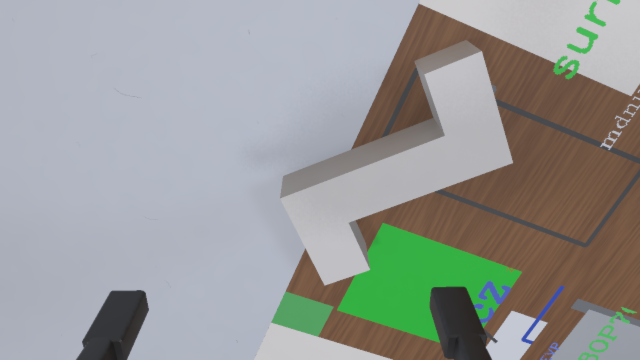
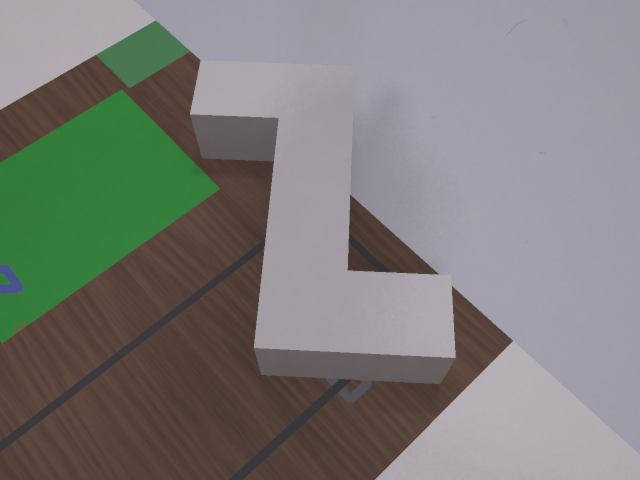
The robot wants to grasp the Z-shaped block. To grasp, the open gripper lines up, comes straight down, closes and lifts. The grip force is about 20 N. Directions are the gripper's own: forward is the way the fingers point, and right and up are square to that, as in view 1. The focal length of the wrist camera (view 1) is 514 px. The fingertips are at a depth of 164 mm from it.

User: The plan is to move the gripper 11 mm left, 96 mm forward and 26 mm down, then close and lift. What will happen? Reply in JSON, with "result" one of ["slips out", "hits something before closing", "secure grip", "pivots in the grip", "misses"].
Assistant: {"result": "secure grip"}

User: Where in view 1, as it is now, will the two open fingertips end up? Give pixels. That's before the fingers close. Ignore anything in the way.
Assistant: (188, 220) and (365, 218)

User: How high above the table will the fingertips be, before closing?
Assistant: 10 mm

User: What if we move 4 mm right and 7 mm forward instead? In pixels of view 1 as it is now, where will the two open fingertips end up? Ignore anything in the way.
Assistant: (165, 287) and (437, 284)

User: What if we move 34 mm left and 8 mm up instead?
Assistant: (35, 281) and (323, 278)

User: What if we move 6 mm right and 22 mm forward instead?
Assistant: (182, 260) and (433, 257)
